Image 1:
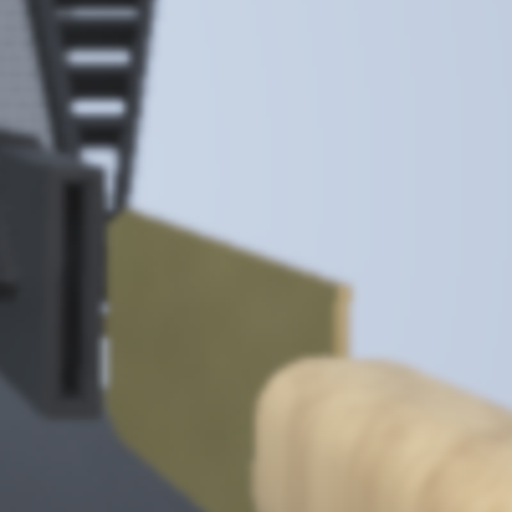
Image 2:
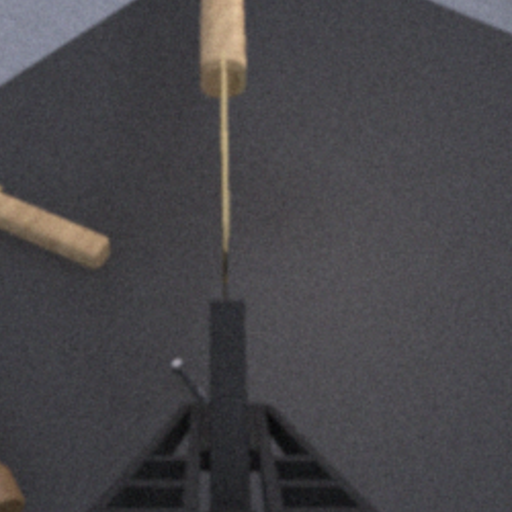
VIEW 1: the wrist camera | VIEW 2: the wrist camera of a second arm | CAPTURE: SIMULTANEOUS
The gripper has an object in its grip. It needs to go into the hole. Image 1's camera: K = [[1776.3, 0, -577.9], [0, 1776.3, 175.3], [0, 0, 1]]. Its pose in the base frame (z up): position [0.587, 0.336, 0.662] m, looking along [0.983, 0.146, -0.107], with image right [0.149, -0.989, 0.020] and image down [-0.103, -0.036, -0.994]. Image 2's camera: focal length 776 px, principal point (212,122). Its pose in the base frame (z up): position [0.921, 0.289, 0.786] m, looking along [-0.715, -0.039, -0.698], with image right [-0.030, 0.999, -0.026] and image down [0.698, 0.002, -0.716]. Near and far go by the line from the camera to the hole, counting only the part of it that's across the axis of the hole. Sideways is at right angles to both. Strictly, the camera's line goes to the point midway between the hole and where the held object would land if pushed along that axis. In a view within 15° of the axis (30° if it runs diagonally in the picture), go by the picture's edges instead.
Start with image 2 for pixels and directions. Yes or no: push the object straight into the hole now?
Yes. It's lined up and straight, so push it straight in.
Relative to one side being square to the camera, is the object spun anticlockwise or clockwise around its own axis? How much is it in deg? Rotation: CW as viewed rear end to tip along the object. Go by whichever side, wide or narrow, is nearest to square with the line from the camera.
anticlockwise, 1°
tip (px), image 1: (108,313)
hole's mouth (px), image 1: (75,293)
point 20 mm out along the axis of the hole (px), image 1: (116,317)
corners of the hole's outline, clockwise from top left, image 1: (68,185), (87,185), (81,399), (63,399)
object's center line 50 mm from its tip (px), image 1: (249,397)
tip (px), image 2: (225,277)
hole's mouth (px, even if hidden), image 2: (226,337)
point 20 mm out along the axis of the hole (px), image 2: (225,265)
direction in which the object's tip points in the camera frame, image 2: [0.00, 0.71, -0.70]
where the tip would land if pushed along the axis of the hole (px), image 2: (226,337)
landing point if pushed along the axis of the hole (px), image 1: (75,293)
